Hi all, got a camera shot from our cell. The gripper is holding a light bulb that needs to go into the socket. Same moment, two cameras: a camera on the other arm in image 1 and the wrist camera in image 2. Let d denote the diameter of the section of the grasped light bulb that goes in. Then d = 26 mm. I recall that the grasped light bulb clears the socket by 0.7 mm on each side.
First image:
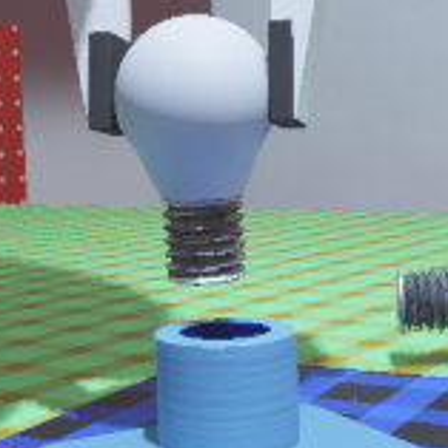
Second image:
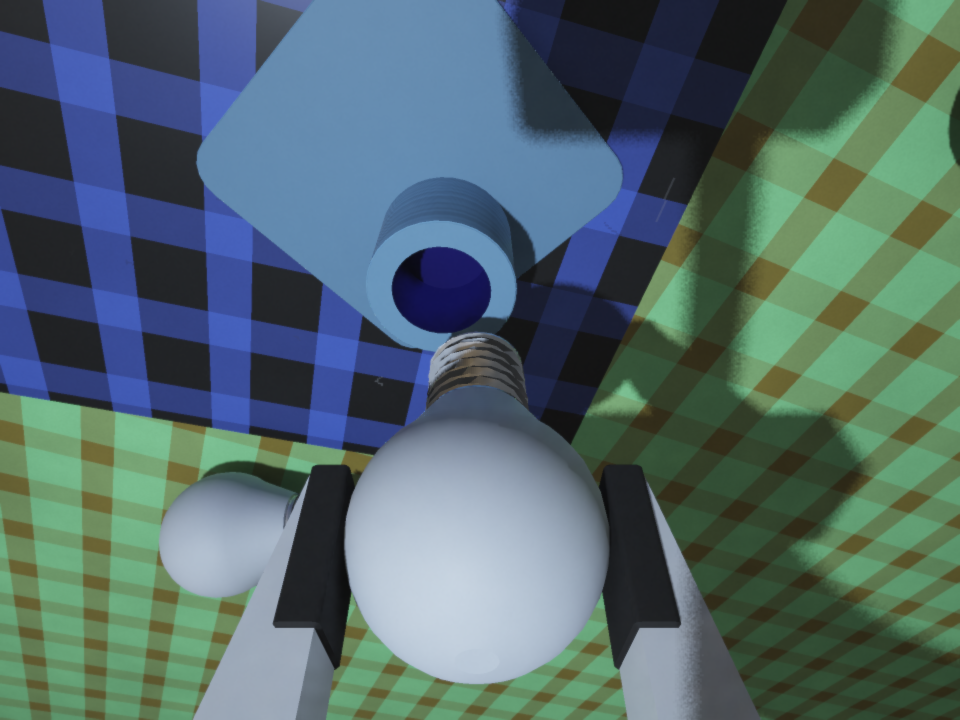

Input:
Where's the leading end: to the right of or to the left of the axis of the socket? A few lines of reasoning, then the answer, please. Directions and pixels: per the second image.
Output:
Leading end at (476,369), socket at (441,292)
Gap along the axis ≈ 13.2 mm
Pushed straight in, it lands at (476,342)
Its miss has a component of 37.2 px to the right
Scale that way ≈ 3.53 px/mm
Offset = 37.2 / 3.53 = 10.5 mm
So: right
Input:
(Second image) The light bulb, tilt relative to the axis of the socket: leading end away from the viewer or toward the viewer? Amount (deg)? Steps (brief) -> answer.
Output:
Leading end at (476,369)
50 mm back along its center line: (476,509)
If it were straight, that would be at (477,520)
The difference has a component of 10.6 px toward the viewer
At about 3.17 px/mm, that's 10.6 / 3.17 = 3.3 mm
Its rear end leans asin(3.3 / 50) = 4° that way, so its leading end points away from the viewer
So: 4 degrees away
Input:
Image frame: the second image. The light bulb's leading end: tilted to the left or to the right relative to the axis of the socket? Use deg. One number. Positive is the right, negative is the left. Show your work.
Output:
Leading end at (476,369)
50 mm back along its center line: (476,509)
If it were straight, that would be at (477,520)
The difference has a component of 1.5 px to the left
At about 4.95 px/mm, that's 1.5 / 4.95 = 0.3 mm
Its rear end leans asin(0.3 / 50) = 0° that way
So: 0
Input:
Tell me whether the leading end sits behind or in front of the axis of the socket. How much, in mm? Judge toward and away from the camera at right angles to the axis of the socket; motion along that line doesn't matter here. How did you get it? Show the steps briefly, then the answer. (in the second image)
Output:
The second image: leading end at (476,369), socket at (441,292)
The first image: leading end at (206,277), socket at (224,330)
Let g be the gap along the axis, d the offset away from the second image's camera, and s the offset to the right in the second image
s ≈ 10.5 mm
In the second image it looks 20.0 mm out along the axis: 0.5 g + 0.86 d - 0.06 s = 20.0
In the first image it looks 16.6 mm out along the axis: 0.98 g + 0.19 d + 0.06 s = 16.6
Solving: g = 13.1 mm, d = 16.4 mm
So: 16.4 mm behind
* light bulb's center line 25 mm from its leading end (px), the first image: (201,197)
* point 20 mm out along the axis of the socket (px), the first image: (222,262)
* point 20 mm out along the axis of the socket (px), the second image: (437,333)
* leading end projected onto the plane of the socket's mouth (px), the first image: (208,319)
